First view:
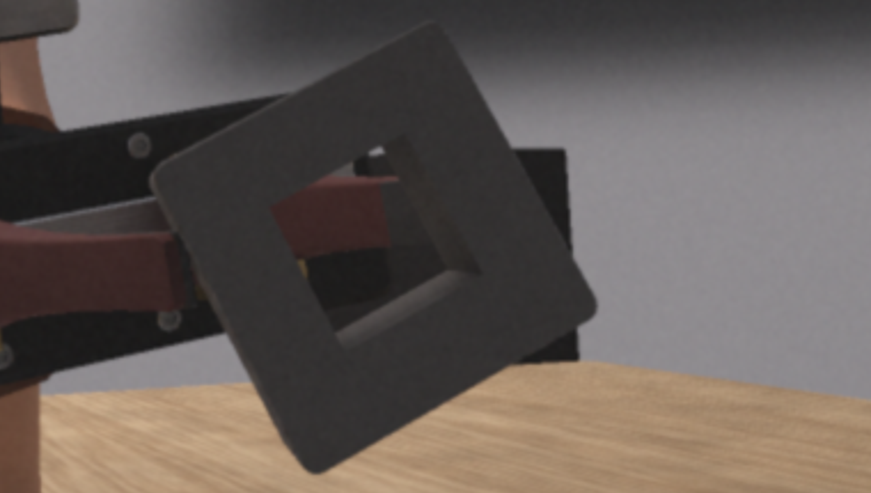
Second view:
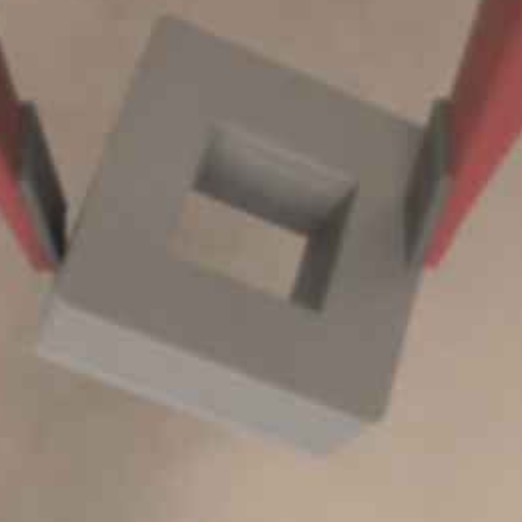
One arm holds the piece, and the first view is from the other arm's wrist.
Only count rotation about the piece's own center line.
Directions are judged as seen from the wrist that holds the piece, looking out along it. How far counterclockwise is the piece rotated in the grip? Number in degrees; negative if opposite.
-17.1
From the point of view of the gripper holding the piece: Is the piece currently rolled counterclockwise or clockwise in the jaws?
Clockwise
